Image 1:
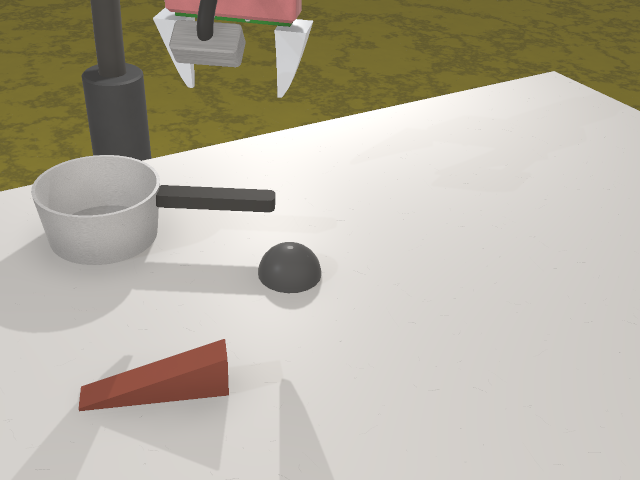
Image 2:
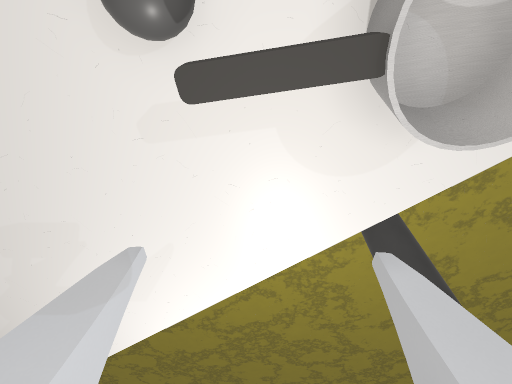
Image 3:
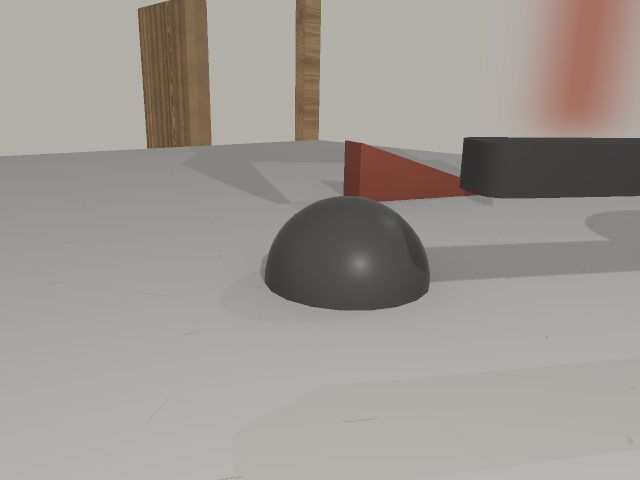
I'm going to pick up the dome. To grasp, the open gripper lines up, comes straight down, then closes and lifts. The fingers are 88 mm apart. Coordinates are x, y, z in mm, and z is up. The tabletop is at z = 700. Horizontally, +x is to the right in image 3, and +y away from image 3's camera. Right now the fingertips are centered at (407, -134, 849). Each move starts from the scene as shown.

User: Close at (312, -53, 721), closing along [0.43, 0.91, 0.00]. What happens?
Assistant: It slips out of the fingers as they lift.

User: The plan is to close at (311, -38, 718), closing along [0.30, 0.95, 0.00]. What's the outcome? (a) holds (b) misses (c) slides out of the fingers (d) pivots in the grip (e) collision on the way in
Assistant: c

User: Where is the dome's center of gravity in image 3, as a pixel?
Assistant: (347, 248)
